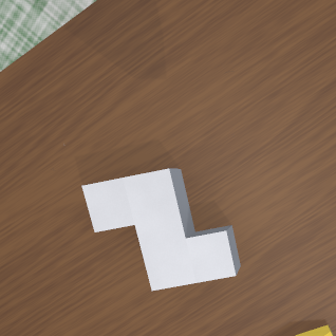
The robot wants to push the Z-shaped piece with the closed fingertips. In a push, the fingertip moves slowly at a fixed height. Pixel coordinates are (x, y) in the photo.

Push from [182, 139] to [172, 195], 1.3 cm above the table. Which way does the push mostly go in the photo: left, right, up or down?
down

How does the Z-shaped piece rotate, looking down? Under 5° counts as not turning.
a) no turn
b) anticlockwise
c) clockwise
a
